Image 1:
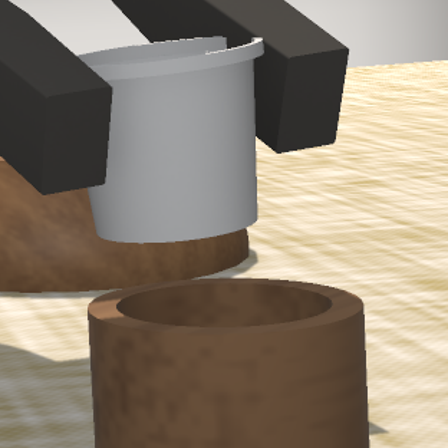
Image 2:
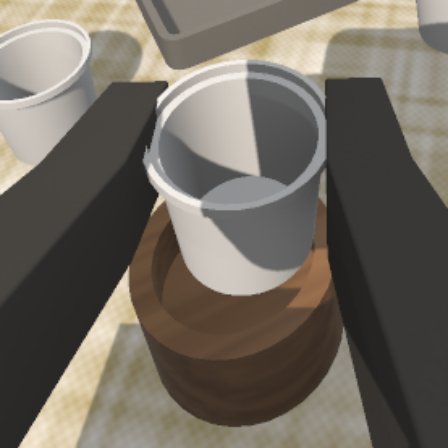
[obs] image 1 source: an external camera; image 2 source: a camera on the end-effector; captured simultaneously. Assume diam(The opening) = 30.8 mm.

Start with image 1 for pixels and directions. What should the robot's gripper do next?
Tilt the held cup's top 4° right and 2° to the far side, pivoting on its leading end. Move the held cup 0.60 cm right. Then guide it straight in.
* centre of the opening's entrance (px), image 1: (222, 303)
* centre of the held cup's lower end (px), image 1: (176, 225)
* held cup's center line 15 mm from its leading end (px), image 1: (164, 126)
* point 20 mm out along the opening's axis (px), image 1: (215, 170)
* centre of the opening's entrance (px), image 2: (233, 251)
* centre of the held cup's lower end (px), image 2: (247, 230)
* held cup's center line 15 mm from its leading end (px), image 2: (242, 174)
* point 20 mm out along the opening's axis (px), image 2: (217, 182)
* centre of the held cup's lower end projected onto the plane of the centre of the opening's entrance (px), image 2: (256, 270)
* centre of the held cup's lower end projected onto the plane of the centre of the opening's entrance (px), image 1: (180, 302)
